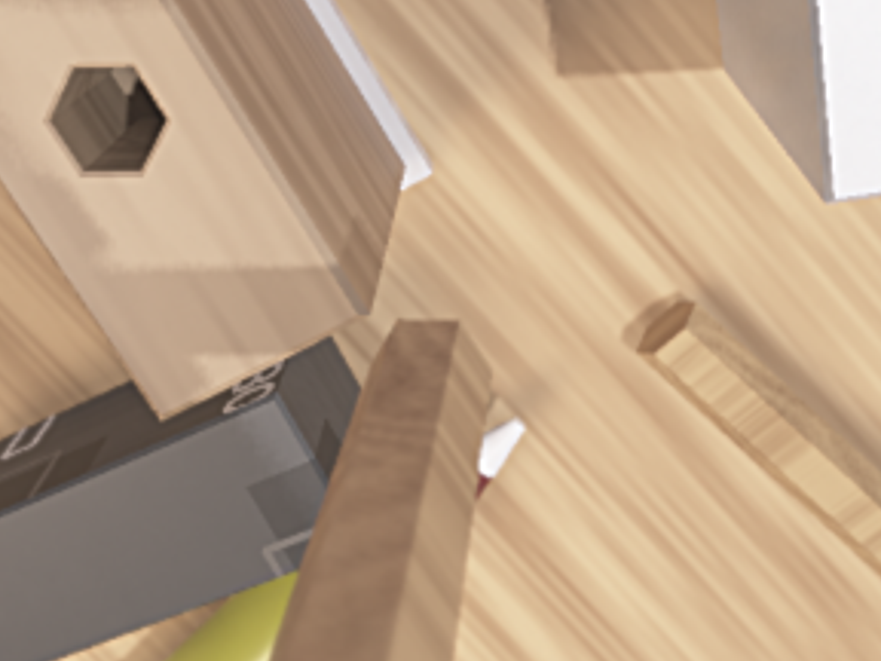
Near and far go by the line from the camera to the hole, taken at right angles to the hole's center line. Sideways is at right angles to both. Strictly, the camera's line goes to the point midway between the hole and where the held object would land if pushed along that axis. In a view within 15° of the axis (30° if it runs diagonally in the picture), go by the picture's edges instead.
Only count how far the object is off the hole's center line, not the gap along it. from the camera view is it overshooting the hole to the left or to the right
to the right
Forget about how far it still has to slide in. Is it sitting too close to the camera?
No
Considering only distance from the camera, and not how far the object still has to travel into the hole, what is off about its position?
It is too far from the camera
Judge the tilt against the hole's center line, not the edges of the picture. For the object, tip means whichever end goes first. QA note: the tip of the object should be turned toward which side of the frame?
Left
